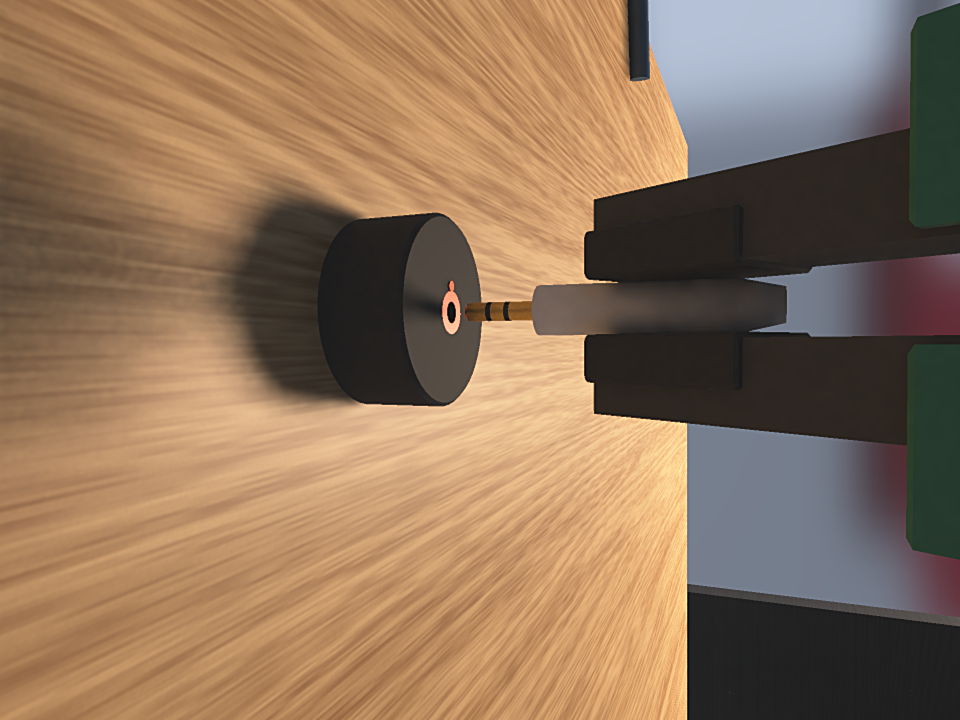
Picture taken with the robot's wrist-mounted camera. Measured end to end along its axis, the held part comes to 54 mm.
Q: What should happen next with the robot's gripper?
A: It's lined up and straight, so slide it straight in.
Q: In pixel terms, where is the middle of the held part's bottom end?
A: (467, 312)
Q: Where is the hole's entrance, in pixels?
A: (451, 312)
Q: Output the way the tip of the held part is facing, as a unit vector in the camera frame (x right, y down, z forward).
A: [-0.93, 0.00, 0.37]
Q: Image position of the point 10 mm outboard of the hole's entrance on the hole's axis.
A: (500, 311)
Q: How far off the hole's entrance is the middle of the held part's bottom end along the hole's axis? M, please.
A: 0.0033 m
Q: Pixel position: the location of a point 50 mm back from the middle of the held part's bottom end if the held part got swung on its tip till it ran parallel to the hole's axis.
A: (755, 304)
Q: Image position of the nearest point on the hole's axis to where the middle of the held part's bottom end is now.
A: (467, 312)
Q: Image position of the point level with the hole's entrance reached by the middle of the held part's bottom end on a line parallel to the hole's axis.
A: (451, 312)
